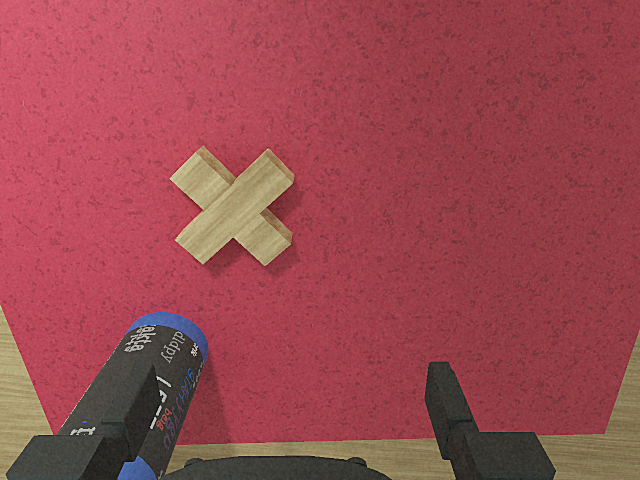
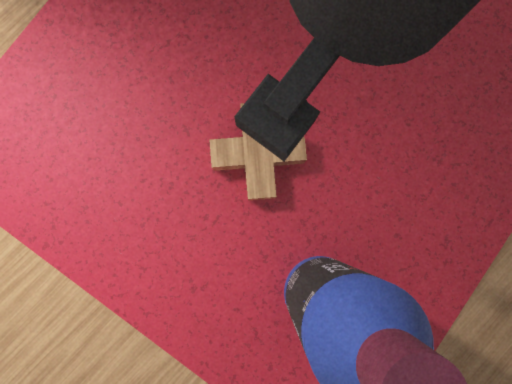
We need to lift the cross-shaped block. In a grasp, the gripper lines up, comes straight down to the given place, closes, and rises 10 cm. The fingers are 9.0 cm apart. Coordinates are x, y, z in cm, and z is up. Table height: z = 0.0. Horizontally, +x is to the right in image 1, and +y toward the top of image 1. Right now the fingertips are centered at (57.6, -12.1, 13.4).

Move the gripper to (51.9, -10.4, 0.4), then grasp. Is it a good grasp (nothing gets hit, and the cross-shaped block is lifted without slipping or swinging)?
Yes.

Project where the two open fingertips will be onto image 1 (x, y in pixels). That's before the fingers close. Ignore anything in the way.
(135, 206) and (284, 205)
